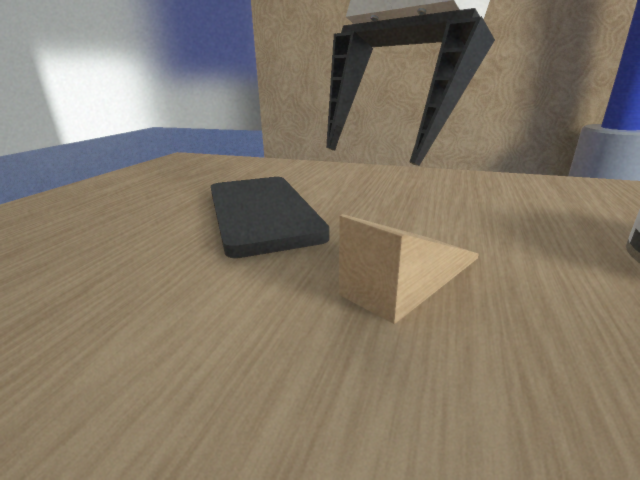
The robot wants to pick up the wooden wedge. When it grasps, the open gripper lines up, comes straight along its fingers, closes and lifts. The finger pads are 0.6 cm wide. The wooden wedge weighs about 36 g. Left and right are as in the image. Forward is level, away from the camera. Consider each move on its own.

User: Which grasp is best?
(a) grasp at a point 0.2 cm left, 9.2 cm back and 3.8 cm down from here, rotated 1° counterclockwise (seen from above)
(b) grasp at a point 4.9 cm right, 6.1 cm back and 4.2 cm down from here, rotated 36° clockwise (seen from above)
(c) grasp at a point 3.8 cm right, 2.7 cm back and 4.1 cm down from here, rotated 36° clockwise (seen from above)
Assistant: (a)
